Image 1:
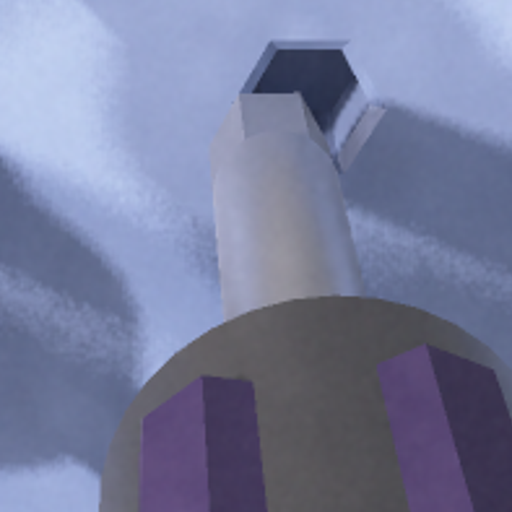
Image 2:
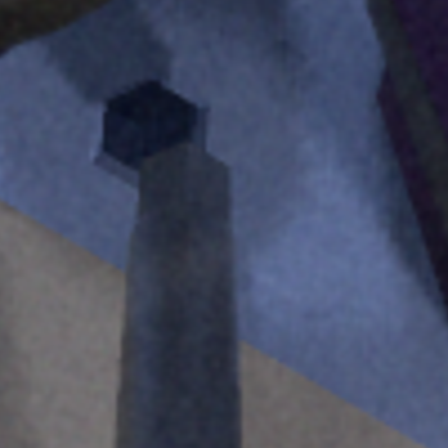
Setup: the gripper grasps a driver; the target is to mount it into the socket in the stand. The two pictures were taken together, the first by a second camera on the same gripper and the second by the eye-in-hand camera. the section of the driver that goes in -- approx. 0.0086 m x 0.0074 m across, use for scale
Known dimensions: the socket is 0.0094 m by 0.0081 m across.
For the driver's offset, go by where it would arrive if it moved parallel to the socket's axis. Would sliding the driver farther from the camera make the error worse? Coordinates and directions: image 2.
Yes
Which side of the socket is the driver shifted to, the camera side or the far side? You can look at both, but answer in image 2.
The far side, 2 mm.
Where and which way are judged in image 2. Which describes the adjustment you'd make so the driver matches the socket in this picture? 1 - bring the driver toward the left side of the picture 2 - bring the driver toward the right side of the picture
1
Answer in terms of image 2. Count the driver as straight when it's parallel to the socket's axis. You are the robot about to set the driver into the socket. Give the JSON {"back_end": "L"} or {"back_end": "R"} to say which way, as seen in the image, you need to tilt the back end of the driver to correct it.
{"back_end": "R"}
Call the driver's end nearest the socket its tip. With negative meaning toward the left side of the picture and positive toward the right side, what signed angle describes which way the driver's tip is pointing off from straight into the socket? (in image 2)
+4°
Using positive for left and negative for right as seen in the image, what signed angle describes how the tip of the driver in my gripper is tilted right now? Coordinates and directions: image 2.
-4°
